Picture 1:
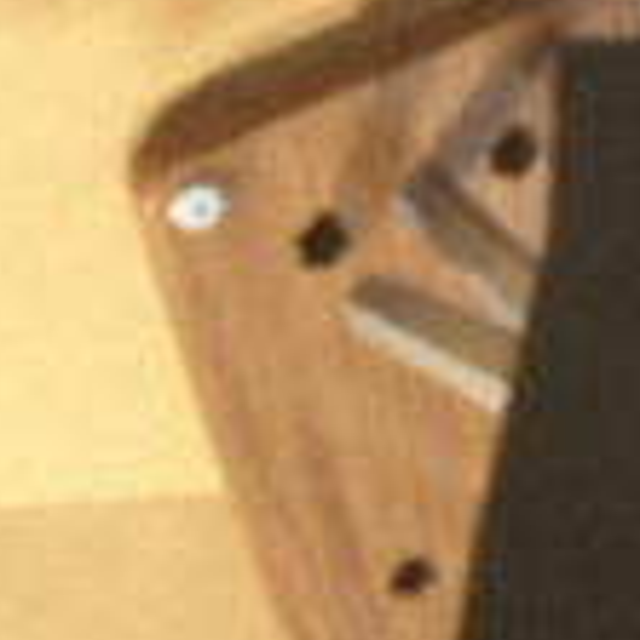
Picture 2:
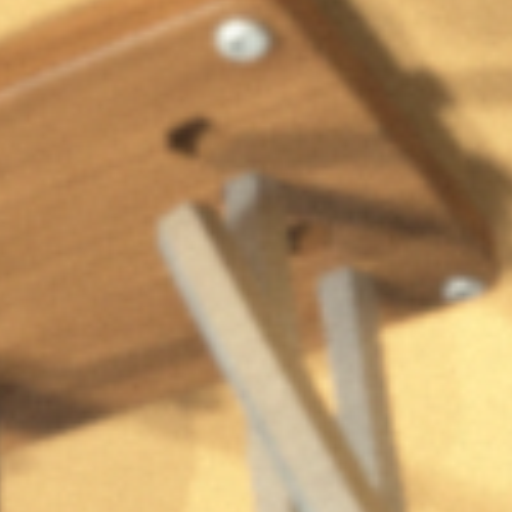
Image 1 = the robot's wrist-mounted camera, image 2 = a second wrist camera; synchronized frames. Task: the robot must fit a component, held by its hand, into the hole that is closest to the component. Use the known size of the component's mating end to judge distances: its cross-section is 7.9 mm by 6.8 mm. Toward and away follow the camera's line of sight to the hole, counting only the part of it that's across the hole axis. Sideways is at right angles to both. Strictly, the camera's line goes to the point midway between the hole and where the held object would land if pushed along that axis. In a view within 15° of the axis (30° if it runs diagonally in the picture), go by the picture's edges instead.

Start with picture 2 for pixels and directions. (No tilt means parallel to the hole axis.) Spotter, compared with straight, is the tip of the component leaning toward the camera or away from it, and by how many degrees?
Away from the camera, 9°
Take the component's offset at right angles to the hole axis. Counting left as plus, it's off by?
2 mm
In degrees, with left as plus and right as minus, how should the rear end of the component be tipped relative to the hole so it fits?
+19°
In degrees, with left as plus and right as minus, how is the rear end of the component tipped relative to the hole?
-19°
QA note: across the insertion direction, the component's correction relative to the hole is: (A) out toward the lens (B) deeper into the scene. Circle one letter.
A
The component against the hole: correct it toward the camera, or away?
toward the camera
